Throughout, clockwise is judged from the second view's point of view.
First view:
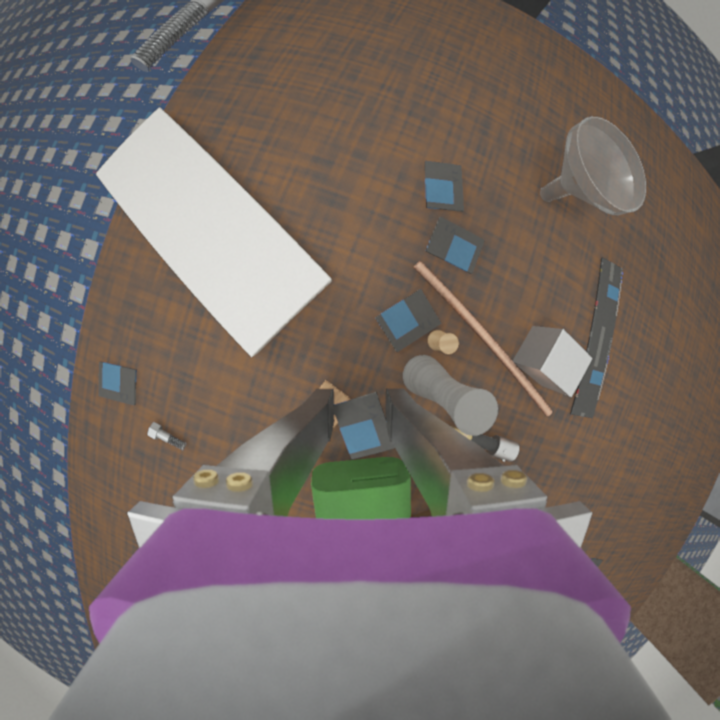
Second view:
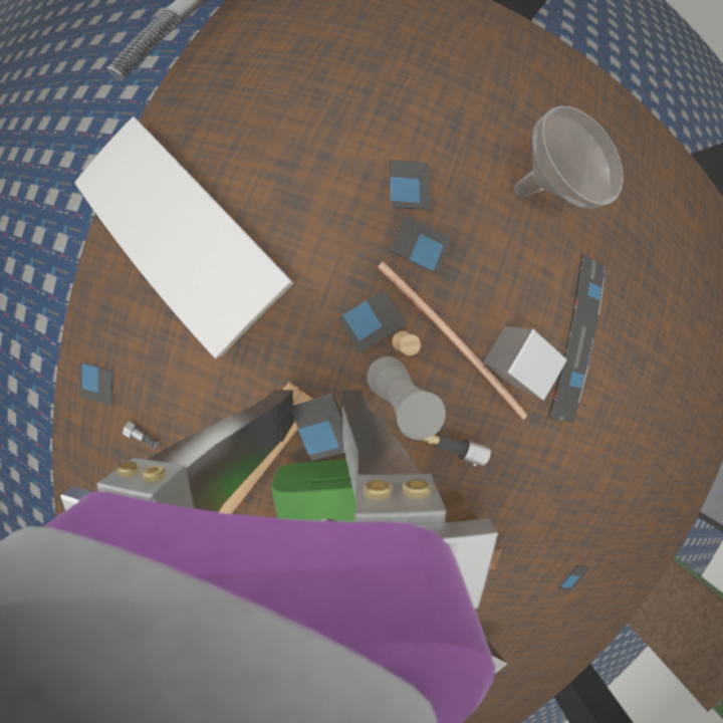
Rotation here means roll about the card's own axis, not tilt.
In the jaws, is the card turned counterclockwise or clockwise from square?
Clockwise
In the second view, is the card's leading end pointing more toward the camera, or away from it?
Away
